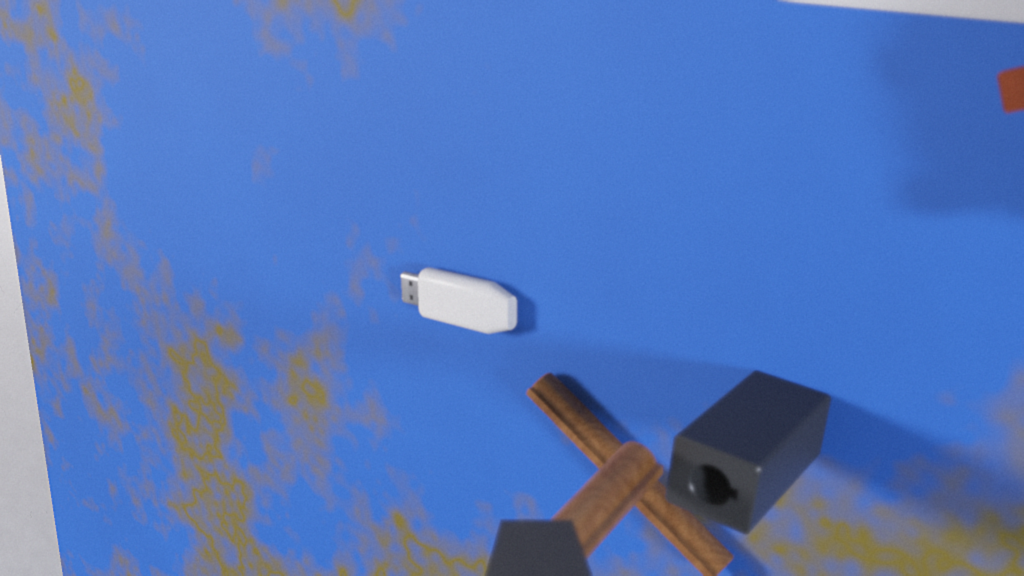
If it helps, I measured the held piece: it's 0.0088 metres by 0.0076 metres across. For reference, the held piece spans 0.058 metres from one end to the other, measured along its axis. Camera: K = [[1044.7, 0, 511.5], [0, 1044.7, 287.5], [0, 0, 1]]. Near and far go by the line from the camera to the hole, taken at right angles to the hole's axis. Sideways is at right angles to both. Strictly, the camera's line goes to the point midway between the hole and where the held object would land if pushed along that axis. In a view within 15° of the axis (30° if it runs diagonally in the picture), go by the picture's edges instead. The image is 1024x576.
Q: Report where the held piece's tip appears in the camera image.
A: (639, 458)
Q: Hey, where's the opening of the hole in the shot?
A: (710, 485)
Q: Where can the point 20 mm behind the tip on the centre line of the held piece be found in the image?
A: (582, 519)
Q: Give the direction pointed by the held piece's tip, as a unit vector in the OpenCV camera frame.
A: [0.57, -0.40, 0.72]
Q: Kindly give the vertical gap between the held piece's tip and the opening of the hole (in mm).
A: 1.6 mm
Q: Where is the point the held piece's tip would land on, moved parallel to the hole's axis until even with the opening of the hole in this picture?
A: (643, 454)
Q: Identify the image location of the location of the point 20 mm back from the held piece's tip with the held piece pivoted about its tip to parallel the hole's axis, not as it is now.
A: (581, 505)
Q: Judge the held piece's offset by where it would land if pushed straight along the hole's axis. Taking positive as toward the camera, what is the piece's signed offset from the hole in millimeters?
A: -6.8 mm
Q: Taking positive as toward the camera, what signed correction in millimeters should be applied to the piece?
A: +6.8 mm
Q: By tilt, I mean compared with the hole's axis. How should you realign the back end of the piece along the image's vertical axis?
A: Tilt it up
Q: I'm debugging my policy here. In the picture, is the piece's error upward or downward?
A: Upward
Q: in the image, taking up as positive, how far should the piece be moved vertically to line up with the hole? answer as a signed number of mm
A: -11.7 mm
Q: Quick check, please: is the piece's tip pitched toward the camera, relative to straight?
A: Yes
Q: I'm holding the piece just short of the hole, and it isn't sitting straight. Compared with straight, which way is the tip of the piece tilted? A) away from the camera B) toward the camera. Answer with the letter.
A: B
